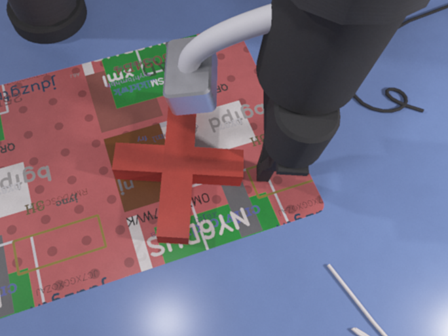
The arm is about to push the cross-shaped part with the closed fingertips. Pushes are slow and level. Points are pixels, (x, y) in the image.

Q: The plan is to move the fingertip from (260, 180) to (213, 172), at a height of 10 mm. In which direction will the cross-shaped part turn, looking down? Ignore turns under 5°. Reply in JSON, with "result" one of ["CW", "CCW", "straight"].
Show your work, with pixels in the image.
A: In the image, it goes mostly left.
The center of mass is at (178, 164).
The push's line passes through the center of mass.
Pushing left, through the center of mass, slides it with almost no turn.
Answer: {"result": "straight"}
